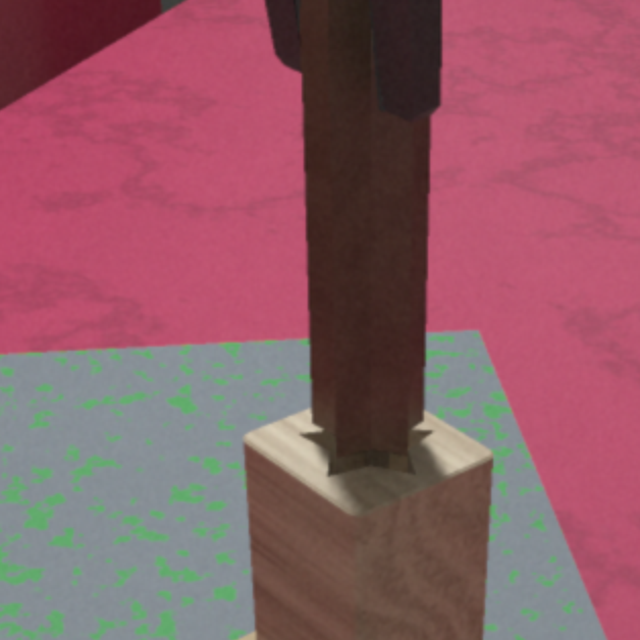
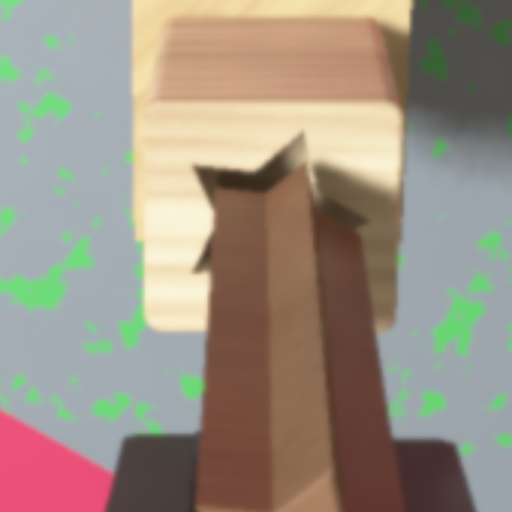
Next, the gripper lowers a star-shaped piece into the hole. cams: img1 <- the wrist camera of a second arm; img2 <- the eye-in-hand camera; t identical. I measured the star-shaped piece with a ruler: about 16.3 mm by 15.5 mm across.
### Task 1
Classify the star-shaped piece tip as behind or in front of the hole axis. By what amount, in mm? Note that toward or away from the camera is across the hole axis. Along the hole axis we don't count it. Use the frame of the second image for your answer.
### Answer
behind, 1 mm
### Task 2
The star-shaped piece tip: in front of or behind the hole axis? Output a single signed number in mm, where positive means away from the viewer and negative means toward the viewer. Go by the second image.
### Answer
+1
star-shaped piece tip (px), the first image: [369, 433]
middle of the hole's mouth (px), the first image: [368, 444]
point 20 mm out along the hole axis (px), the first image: [367, 317]
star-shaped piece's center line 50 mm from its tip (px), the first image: [368, 80]
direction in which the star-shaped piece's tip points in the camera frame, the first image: [-0.05, 0.77, 0.63]
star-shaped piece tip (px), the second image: [279, 232]
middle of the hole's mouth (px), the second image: [271, 220]
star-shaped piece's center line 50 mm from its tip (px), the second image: [287, 435]
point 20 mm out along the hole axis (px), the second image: [272, 287]
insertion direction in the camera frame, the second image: [0.08, -0.33, 0.94]
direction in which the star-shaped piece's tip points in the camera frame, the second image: [0.08, -0.33, 0.94]
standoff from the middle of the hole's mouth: 2 mm
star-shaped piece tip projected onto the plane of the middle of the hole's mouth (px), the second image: [279, 225]
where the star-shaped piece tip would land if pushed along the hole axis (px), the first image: [369, 447]
